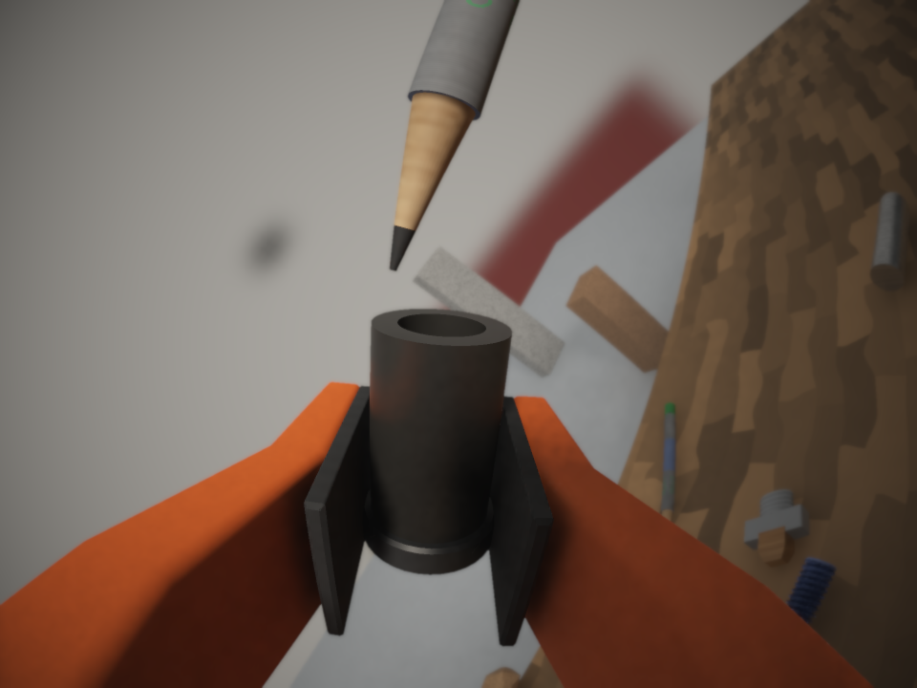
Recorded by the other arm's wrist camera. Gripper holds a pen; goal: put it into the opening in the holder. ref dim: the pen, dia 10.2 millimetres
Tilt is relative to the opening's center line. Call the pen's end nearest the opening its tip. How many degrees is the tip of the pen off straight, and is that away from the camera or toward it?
3°, toward the camera

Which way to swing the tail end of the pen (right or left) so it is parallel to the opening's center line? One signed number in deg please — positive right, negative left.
-12

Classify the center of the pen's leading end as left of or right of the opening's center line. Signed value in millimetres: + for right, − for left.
-6.6

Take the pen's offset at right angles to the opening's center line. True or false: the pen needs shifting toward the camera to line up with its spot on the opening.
True

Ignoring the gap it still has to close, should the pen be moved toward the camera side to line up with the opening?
Yes
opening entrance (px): (441, 324)
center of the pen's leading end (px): (392, 270)
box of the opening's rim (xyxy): [397, 313, 486, 336]
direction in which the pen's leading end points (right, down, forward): [-0.29, 0.93, 0.21]
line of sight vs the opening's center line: 76°
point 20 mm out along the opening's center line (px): (455, 157)
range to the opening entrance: 5.1 cm
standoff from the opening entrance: 5.4 mm
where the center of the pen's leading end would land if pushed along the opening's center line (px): (390, 310)
